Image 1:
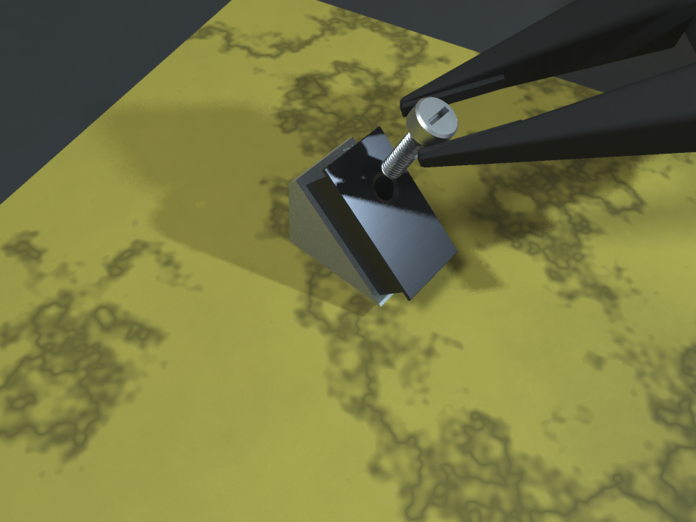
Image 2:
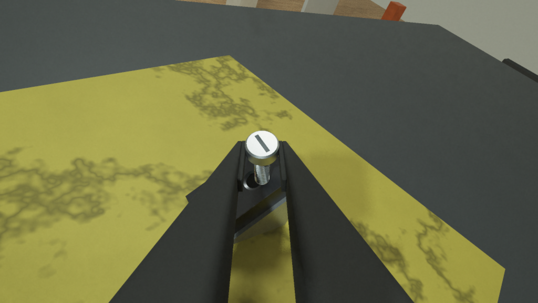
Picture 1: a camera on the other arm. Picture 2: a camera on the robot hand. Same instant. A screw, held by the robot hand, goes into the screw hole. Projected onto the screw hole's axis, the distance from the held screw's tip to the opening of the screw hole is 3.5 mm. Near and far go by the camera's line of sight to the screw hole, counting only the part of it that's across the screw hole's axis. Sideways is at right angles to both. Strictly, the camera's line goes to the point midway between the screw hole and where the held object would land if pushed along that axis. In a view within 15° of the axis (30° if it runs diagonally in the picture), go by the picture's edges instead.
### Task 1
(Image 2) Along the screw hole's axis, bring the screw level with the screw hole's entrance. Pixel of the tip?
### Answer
x=263, y=180
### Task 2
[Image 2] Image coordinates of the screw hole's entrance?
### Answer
x=253, y=180
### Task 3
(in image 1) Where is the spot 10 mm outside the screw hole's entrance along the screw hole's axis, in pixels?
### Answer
x=399, y=182
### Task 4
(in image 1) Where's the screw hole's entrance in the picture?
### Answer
x=385, y=187
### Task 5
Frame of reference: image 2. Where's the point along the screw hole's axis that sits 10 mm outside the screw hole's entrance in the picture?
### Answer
x=248, y=174
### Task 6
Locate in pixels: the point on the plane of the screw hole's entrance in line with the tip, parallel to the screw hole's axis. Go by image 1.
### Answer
x=386, y=171
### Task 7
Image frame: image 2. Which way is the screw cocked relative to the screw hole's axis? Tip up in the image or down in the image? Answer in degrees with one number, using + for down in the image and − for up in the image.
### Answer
6
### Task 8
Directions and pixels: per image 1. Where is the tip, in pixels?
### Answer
x=390, y=169
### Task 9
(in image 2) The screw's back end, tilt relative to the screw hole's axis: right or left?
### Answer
right
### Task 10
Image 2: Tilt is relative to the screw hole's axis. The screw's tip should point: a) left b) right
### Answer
b
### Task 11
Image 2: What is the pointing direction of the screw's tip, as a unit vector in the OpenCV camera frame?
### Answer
[-0.02, 0.55, 0.84]
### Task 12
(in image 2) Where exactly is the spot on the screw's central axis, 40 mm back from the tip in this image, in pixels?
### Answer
x=262, y=143
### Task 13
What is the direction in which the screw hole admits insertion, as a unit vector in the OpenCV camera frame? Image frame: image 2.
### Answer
[0.27, 0.45, 0.85]
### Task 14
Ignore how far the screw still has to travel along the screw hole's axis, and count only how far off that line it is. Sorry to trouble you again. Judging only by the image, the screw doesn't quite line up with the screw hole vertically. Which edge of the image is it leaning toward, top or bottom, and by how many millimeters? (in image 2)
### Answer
Bottom, 1 mm
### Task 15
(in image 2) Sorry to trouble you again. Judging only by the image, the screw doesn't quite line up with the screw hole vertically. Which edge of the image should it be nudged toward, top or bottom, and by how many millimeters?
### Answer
Top, 1 mm
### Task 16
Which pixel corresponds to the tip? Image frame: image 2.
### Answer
x=262, y=178
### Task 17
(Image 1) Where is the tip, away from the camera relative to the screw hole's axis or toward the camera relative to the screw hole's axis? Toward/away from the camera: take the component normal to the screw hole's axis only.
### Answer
away
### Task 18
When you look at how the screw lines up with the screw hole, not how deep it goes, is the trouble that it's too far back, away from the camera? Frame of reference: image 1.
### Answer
Yes
